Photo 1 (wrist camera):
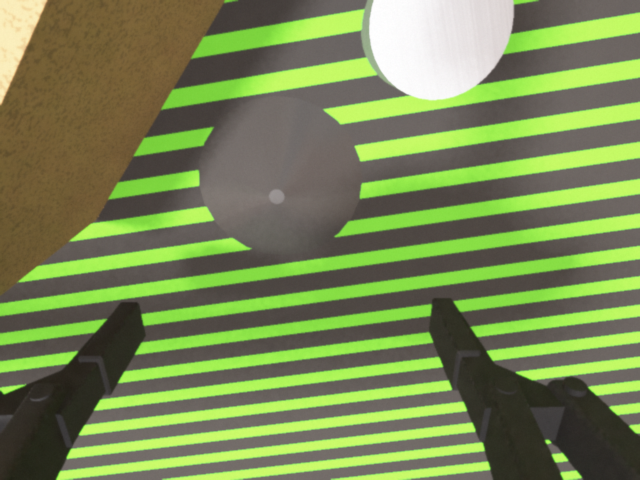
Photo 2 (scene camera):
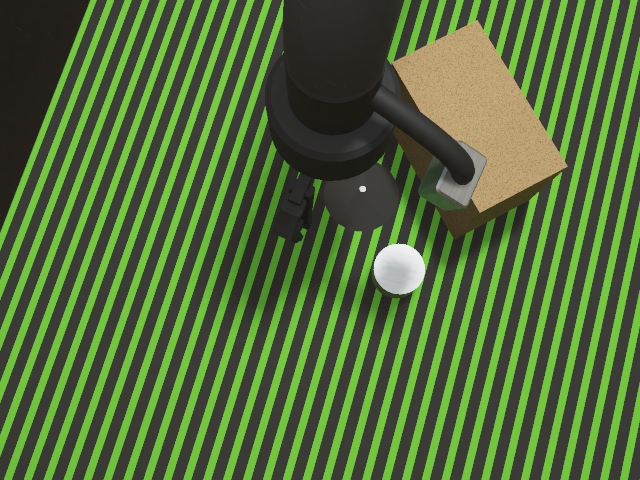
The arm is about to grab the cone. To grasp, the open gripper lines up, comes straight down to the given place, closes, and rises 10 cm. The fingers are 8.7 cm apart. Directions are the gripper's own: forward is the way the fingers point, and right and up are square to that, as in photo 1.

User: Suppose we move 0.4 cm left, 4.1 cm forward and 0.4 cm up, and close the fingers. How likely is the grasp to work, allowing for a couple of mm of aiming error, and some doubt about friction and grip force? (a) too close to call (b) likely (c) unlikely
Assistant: c

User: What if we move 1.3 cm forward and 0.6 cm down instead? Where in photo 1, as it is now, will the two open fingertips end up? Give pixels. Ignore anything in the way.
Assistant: [160, 312] and [419, 309]

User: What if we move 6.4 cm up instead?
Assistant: [97, 100] and [454, 96]

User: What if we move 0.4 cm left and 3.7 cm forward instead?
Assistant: [169, 263] and [397, 260]

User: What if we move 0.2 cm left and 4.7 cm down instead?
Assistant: [162, 433] and [412, 429]
